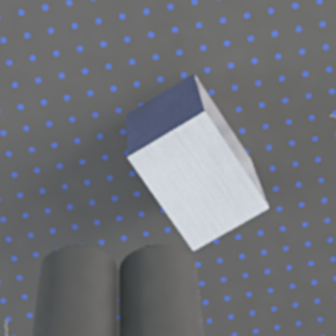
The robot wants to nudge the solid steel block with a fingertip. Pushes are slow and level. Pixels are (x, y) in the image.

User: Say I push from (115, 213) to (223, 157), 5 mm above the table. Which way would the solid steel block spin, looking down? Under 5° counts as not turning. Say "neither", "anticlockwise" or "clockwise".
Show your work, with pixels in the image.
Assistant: In the image, it goes mostly right.
The center of mass is at (193, 158). Projected to the push's height, it's at (190, 142).
The push's line passes below the center of mass.
Pushing right, below the center of mass, turns it counterclockwise.
Answer: anticlockwise
